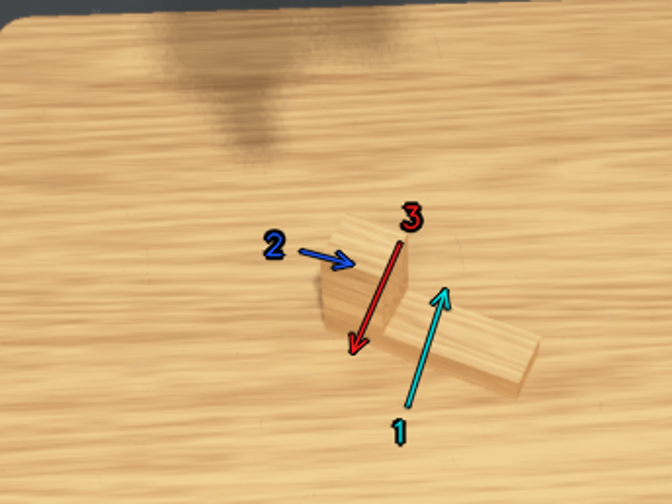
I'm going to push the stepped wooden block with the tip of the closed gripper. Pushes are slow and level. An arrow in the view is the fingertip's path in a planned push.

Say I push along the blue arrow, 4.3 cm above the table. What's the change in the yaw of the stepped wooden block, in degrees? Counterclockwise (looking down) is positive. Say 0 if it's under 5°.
0
